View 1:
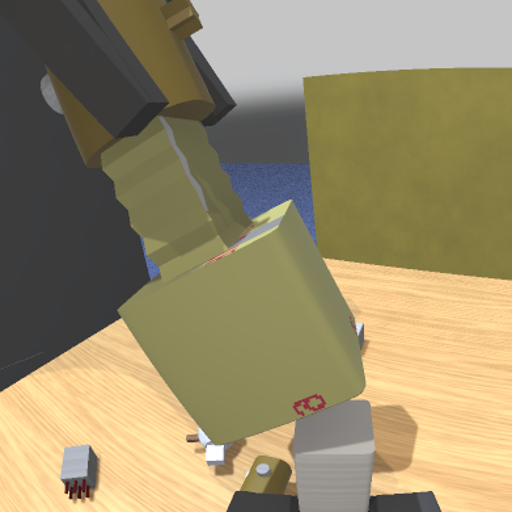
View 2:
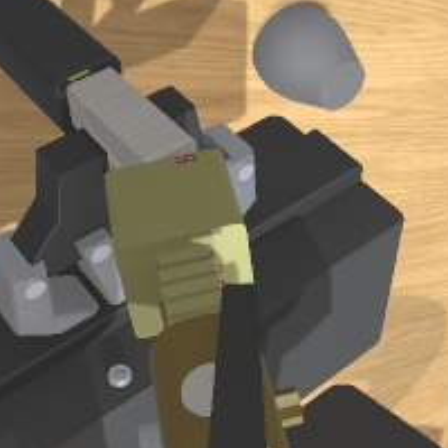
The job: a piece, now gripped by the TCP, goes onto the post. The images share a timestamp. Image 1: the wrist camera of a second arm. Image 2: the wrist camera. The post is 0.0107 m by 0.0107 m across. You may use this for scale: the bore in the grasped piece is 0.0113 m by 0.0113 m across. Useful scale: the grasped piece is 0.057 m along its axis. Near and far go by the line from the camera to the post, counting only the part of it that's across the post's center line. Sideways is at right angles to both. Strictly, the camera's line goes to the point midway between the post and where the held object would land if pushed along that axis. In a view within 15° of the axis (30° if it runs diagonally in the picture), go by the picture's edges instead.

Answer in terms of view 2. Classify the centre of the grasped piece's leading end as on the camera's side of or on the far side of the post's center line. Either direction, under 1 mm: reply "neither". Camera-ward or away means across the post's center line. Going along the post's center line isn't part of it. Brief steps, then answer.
View 2: leading end at (171, 203), post at (174, 173)
View 1: leading end at (290, 377), post at (333, 425)
Let g be the gap along the axis, d the offset away from view 2's camera, and s the offset downward in view 2
s ≈ 4.2 mm
In view 2 it looks 3.3 mm out along the axis: 0.79 g + 0.62 d - 0.01 s = 3.3
In view 1 it looks 6.3 mm out along the axis: 0.68 g - 0.64 d - 0.34 s = 6.3
Solving: g = 7.5 mm, d = -4.1 mm
Answer: camera's side
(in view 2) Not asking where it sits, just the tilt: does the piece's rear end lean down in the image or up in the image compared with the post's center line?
down
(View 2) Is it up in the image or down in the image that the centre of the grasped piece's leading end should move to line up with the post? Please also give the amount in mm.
4.2 mm up
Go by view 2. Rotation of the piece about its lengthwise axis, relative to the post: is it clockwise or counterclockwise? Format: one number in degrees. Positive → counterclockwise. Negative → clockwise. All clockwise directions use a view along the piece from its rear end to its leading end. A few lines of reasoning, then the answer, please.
Across its leading end, its midline runs from (114, 215) to (228, 190)
Matched to the post, that would run from (113, 213) to (228, 193)
So it's rolled about 3° counterclockwise
Answer: 3
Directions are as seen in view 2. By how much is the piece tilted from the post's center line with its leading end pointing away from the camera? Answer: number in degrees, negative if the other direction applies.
18
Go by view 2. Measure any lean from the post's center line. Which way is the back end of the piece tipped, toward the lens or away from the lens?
Toward the lens
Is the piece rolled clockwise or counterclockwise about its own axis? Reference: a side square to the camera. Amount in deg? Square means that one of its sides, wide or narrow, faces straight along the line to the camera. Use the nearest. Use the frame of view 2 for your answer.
1° clockwise
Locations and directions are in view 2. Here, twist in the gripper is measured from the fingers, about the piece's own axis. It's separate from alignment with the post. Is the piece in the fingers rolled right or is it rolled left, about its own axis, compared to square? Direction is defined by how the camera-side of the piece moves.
left
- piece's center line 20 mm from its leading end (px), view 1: (211, 246)
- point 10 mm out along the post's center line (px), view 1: (333, 371)
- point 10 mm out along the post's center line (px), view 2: (206, 203)
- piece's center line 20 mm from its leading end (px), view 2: (189, 284)
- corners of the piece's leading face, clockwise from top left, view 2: (102, 170), (221, 145), (234, 232), (125, 257)
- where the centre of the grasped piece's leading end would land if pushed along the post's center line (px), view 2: (147, 180)
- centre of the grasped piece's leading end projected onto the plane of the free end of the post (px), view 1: (294, 416)
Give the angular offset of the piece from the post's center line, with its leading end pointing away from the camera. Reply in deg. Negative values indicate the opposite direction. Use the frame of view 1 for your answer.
-8
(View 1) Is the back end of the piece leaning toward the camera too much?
No
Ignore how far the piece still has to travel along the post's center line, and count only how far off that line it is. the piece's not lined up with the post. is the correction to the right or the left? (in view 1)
to the right
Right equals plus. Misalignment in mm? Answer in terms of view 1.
-5.5 mm
